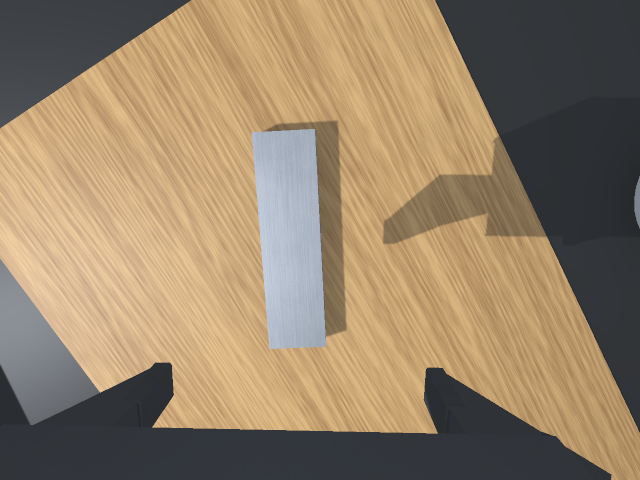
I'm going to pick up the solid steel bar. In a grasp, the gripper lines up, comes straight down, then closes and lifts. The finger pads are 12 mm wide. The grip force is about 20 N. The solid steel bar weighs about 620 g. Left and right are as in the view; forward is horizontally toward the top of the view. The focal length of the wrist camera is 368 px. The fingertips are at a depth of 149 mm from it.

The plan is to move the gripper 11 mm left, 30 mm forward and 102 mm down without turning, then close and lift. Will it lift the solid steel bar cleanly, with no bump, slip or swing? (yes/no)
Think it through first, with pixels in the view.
Open fingertips: (216, 252) and (370, 255)
Their height above the table: 6 mm
Way in: clear.
The fingers overlap it by 9 mm from their tips.
Width at the pads: 38 mm
Once gripped, the pads press on it head-on.
Weight: about 620 g
Center of mass: (291, 243), 8 mm horizontally from the middle of where it's gripped
The pads can hold that.
Answer: yes

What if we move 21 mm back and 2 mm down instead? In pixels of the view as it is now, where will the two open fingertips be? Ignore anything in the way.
(178, 422) and (420, 427)
